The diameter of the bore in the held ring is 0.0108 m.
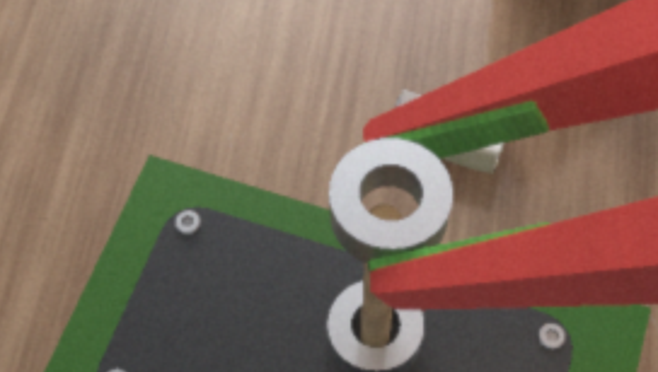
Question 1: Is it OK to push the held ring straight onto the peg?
Yes. It's lined up and straight, so guide it straight on.
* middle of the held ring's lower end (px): (389, 214)
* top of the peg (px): (384, 217)
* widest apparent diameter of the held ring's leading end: 118 px
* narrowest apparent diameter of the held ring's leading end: 106 px
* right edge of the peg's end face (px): (396, 218)
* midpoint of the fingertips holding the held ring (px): (374, 214)
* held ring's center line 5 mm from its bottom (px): (390, 201)
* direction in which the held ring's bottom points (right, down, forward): [-0.02, 0.48, 0.88]
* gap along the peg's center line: 1 mm
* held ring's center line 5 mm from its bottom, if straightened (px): (390, 201)
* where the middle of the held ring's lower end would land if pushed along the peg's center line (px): (388, 217)
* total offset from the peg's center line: 1 mm
